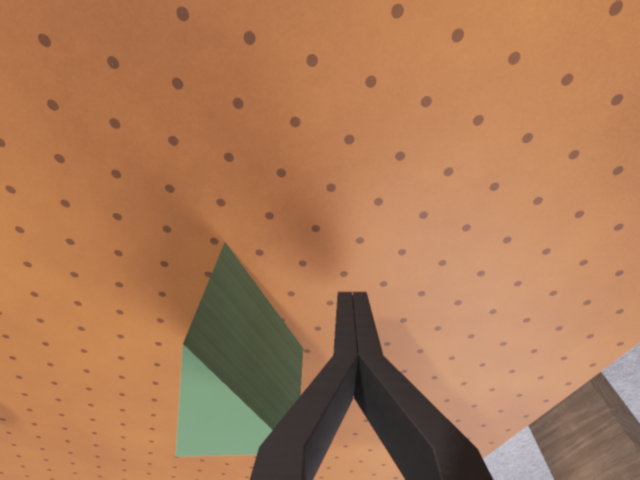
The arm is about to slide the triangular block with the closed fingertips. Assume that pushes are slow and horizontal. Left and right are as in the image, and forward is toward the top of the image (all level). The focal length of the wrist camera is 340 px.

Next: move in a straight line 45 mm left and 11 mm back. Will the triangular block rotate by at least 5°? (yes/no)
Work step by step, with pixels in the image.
The push goes from [350, 314] to [226, 335].
In the image, it goes mostly left.
The center of mass is at [236, 365]. Projected to the push's height, it's at [239, 351].
The push's line passes above the center of mass.
Pushing left, above the center of mass, turns it counterclockwise.
Answer: yes

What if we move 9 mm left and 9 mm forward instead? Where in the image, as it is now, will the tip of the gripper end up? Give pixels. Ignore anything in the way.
[326, 295]

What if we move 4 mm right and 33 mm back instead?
[356, 370]
